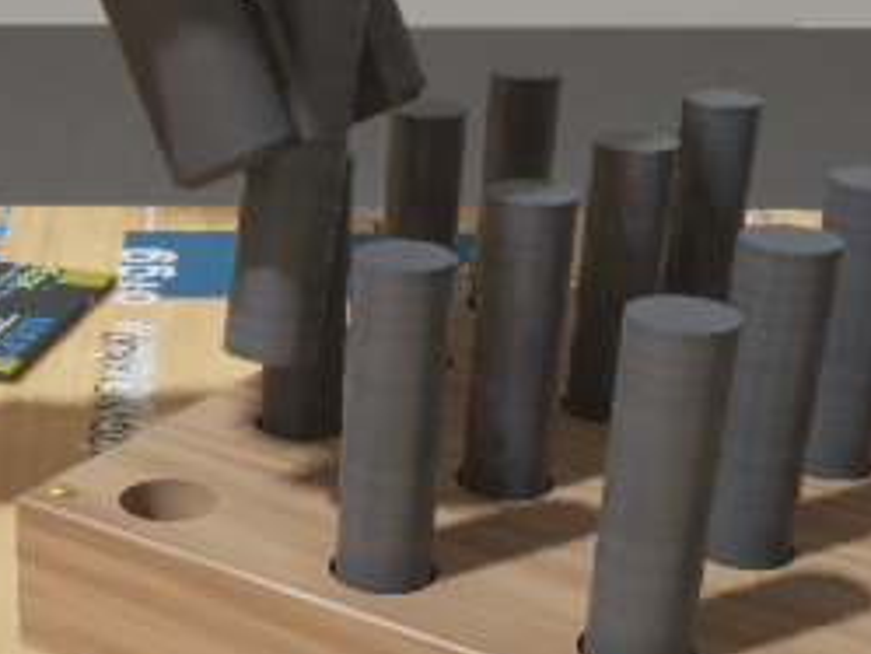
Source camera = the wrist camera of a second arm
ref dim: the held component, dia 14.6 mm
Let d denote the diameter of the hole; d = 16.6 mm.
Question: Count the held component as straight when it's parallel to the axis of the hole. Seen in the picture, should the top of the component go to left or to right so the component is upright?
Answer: left
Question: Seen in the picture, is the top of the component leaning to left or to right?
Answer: right
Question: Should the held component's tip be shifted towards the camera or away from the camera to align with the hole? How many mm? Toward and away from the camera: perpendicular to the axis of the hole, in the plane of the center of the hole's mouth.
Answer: away, 11.3 mm
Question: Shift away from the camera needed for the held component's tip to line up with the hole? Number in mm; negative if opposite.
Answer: 11.3
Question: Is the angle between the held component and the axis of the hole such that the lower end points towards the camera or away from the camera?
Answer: towards
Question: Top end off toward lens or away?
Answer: away
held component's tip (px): (269, 353)
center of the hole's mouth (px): (168, 500)
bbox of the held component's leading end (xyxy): [221, 340, 316, 366]
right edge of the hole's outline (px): (218, 501)
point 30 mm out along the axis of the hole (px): (169, 329)
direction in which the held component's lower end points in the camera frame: [-0.10, 0.94, 0.32]
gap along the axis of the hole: 30.5 mm
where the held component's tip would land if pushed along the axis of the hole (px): (263, 532)
